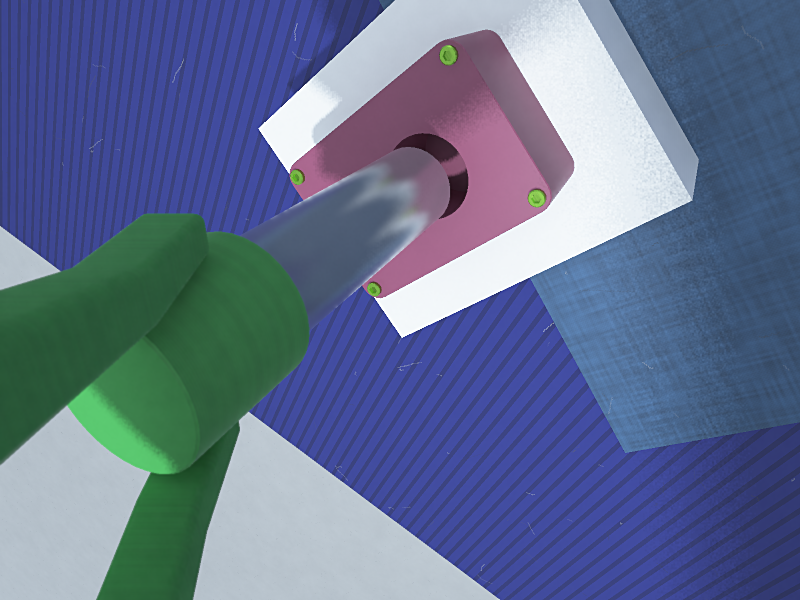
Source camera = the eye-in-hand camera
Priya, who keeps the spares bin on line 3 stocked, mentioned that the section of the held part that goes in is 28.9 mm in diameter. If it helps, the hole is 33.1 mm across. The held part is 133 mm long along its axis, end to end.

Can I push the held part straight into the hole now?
Yes. It's lined up and straight, so push it straight in.
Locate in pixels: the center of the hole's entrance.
(426, 177)
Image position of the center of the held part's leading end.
(414, 185)
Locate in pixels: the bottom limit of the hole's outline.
(426, 218)
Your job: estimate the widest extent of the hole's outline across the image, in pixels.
89
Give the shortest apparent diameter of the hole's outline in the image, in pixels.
77
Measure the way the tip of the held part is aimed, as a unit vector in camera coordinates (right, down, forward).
[0.42, -0.43, 0.80]
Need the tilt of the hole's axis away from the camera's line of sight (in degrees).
29
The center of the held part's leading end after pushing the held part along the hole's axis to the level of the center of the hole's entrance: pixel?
(428, 176)
